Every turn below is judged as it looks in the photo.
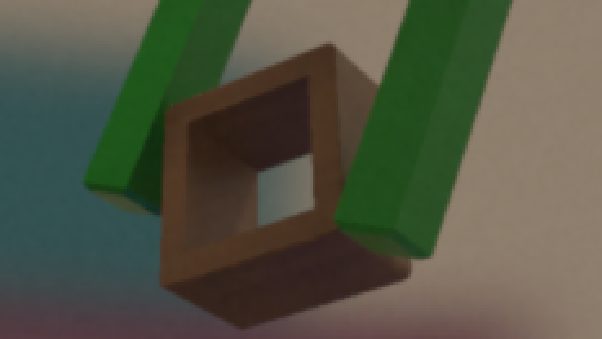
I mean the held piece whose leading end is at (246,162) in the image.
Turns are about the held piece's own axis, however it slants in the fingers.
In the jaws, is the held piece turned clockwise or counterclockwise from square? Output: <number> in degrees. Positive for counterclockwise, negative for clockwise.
25
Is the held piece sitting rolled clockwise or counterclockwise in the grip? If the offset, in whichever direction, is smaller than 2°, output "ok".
Counterclockwise
